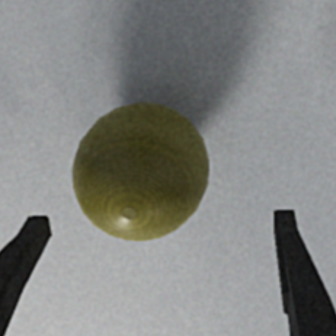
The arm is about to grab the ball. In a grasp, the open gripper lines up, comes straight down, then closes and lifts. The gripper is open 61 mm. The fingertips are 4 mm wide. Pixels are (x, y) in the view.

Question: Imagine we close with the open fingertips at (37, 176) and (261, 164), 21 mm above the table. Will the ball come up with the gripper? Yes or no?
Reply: Yes
